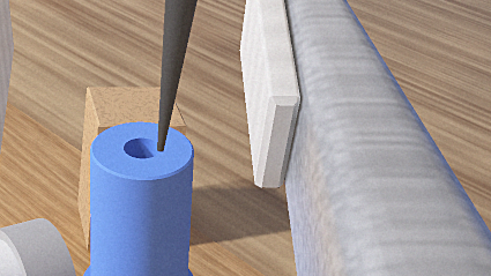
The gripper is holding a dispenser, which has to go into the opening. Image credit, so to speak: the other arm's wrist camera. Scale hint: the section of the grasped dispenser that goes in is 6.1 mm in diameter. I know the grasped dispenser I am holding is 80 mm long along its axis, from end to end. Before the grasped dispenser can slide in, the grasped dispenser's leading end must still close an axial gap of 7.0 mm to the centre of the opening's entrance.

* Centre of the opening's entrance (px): [142, 148]
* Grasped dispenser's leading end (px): [160, 150]
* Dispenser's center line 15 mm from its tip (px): [171, 72]
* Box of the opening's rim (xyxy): [123, 138, 160, 158]
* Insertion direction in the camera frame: [0.00, 0.91, 0.41]
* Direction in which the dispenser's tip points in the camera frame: [-0.11, 0.95, 0.31]
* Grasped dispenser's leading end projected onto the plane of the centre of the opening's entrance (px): [159, 182]
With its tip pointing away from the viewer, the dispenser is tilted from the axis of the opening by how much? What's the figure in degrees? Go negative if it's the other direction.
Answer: -6.4
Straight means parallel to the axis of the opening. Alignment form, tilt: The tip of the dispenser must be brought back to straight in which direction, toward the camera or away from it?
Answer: The tip must be brought back 6.4° away from the camera.
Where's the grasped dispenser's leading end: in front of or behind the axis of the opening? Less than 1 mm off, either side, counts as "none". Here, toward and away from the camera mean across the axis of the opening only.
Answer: In front
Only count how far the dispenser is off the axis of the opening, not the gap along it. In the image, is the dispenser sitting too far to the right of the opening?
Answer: Yes
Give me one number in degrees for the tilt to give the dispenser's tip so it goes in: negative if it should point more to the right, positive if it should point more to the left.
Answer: -5.5°
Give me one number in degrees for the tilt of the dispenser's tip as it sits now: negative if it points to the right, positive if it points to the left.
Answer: +5.5°
